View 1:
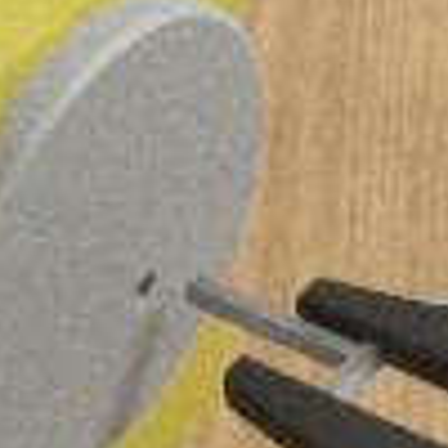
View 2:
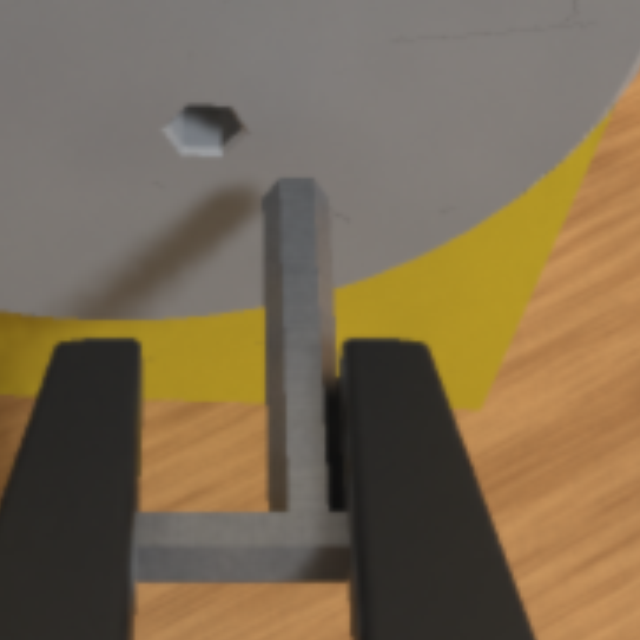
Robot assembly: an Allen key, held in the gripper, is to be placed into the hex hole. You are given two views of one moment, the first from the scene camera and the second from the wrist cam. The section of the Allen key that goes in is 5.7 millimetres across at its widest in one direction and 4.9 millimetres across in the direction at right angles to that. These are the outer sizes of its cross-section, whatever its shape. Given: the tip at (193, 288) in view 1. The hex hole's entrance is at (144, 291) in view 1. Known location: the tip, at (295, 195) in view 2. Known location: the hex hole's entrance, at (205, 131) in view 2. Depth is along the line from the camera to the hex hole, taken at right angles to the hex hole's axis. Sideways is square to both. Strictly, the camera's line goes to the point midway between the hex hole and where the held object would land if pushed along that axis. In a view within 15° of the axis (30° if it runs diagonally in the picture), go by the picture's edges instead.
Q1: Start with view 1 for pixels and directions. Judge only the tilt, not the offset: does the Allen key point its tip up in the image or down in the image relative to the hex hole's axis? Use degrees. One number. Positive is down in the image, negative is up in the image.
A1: 3

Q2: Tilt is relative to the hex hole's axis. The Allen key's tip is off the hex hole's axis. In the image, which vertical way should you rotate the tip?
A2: Up

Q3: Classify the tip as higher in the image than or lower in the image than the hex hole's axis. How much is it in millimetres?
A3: Higher, 4.2 mm

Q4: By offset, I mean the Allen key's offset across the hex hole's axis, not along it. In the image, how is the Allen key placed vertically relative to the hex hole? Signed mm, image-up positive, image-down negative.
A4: +4.2 mm

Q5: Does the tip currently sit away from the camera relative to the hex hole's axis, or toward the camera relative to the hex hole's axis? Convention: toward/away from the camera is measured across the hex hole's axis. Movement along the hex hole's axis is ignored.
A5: Away

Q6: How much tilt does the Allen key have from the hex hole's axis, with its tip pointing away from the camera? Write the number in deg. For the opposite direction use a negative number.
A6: 6
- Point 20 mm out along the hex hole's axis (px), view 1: (241, 342)
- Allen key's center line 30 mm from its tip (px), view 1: (337, 353)
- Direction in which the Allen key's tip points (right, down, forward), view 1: [-0.75, -0.24, 0.62]
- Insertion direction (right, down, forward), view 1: [-0.78, -0.31, 0.55]
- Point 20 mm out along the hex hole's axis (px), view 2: (210, 327)
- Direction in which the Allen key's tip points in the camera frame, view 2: [0.00, -0.79, 0.62]
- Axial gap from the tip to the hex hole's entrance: 4.7 mm
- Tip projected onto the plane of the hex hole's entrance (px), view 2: (292, 152)
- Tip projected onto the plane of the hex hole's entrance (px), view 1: (170, 277)

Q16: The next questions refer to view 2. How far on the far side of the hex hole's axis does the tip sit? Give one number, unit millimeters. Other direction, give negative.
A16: 3.3

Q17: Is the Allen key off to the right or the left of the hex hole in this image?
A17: The right

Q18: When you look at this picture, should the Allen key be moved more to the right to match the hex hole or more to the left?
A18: left
